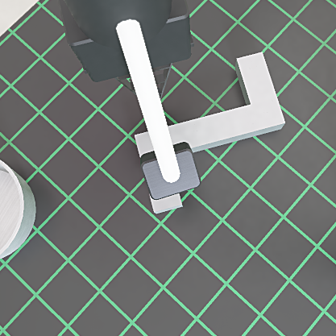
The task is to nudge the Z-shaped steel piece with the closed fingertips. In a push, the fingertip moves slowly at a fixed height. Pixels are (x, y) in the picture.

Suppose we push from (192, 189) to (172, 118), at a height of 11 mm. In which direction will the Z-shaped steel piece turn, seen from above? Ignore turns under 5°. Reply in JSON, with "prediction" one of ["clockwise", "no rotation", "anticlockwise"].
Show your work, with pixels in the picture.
In the picture, it goes mostly up.
The center of mass is at (209, 132).
The push's line passes left of the center of mass.
Pushing up, left of the center of mass, turns it clockwise.
Answer: {"prediction": "clockwise"}
